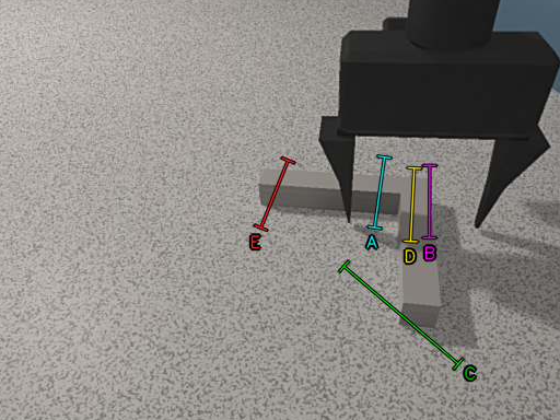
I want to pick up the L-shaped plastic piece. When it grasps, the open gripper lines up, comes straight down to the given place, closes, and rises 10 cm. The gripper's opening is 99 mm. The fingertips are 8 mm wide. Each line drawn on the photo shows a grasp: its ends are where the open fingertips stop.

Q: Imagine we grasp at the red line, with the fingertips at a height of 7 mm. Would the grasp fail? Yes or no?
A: No
